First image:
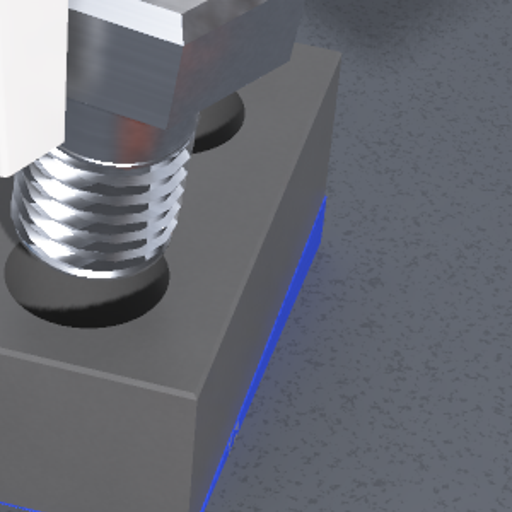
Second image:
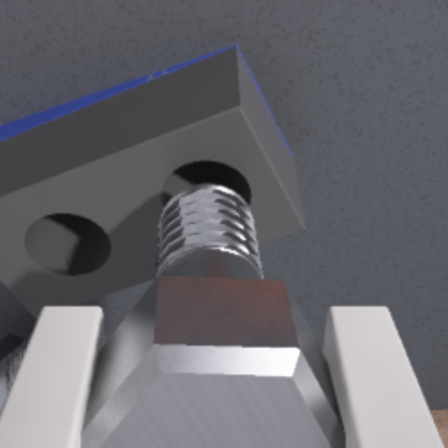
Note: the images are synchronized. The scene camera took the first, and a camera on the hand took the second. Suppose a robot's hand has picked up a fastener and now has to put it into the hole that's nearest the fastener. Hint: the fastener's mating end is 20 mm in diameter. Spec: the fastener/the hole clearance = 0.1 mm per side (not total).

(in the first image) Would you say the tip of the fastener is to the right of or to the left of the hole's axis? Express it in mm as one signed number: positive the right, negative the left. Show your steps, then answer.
Leading end at (92, 222), hole at (87, 273)
Gap along the axis ≈ 8.5 mm
Pushed straight in, it lands at (90, 276)
Its miss has a component of 4.0 px to the right
Scale that way ≈ 8.2 px/mm
Offset = 4.0 / 8.2 = 0.5 mm
So: 0.5
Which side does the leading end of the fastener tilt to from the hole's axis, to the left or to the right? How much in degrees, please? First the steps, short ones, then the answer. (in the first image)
Leading end at (92, 222)
30 mm back along its center line: (124, 36)
If it were straight, that would be at (97, 8)
The difference has a component of 27.6 px to the right
At about 9.22 px/mm, that's 27.6 / 9.22 = 3.0 mm
Its rear end leans asin(3.0 / 30) = 6° that way, so its leading end points to the left
So: left, 6°
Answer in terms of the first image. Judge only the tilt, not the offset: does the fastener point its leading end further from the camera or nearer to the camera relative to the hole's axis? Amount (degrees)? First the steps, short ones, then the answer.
Leading end at (92, 222)
30 mm back along its center line: (124, 36)
If it were straight, that would be at (97, 8)
The difference has a component of 23.2 px nearer to the camera
At about 5.24 px/mm, that's 23.2 / 5.24 = 4.4 mm
Its rear end leans asin(4.4 / 30) = 8° that way, so its leading end points further from the camera
So: further, 8°
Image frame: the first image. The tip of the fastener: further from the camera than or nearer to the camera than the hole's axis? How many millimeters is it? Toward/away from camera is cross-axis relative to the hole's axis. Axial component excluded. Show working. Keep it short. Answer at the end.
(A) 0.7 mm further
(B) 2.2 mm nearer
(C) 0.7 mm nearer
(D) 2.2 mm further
The first image: leading end at (92, 222), hole at (87, 273)
The second image: leading end at (206, 223), hole at (206, 196)
Let g be the gap along the axis, d the offset away from the first image's camera, and s the offset to the right in the first image
s ≈ 0.5 mm
In the first image it looks 6.0 mm out along the axis: 0.76 g + 0.65 d = 6.0
In the second image it looks 0.2 mm across the axis (right is positive): -0.73 d - 0.68 s = 0.2
Solving: g = 8.5 mm, d = -0.7 mm
So: C
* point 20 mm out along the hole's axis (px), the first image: (90, 141)
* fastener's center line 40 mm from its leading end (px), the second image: (214, 402)
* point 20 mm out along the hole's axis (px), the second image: (204, 272)
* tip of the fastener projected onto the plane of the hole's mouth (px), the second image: (206, 193)
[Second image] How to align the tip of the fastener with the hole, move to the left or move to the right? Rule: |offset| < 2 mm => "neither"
neither
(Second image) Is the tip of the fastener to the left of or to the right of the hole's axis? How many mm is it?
right, 0.2 mm
